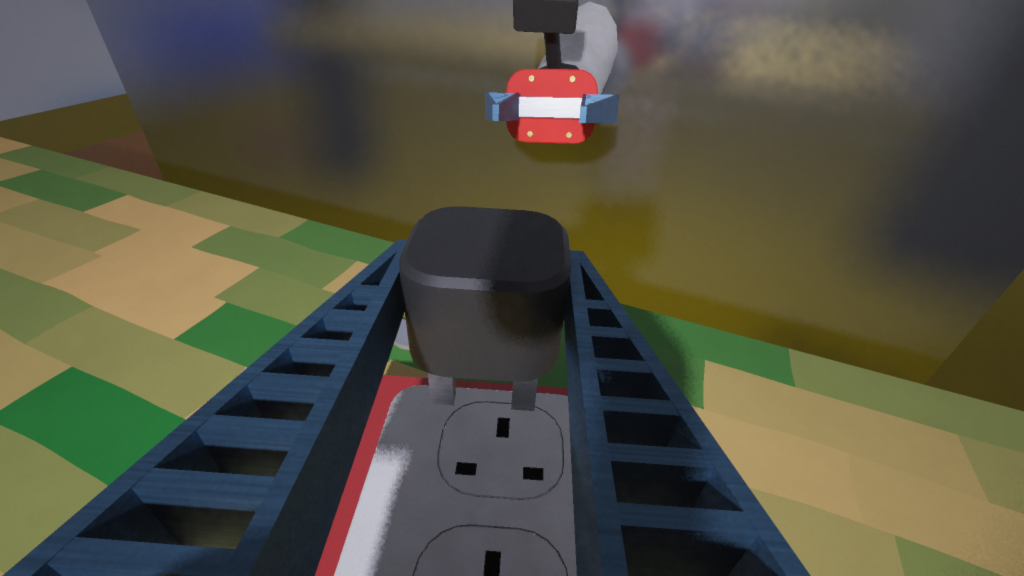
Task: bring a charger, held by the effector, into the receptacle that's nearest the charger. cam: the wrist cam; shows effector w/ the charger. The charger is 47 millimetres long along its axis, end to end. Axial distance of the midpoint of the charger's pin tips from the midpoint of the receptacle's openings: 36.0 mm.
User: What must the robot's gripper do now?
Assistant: Shift the charger 5.5 mm right and 1.5 mm to the far side. Then slide it straight in.

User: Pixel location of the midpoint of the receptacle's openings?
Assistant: [501, 445]

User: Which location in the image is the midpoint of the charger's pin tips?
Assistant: [486, 377]

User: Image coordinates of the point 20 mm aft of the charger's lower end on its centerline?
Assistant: [487, 325]

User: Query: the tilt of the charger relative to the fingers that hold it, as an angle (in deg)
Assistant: 90

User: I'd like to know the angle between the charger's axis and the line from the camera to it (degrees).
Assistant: 42

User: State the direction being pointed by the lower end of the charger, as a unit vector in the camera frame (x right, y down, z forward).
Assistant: [-0.04, 0.80, 0.59]

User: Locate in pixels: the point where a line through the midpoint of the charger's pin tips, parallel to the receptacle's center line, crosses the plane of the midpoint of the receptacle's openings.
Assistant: [485, 449]

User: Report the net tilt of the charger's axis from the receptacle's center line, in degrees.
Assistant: 0
